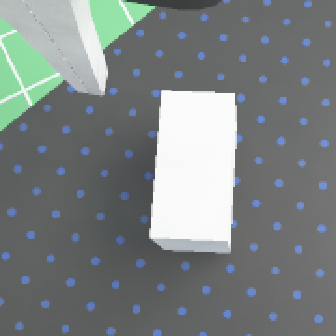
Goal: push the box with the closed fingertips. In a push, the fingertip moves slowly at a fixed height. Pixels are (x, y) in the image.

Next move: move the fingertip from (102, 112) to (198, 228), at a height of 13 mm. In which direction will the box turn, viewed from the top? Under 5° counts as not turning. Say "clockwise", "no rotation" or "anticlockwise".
anticlockwise
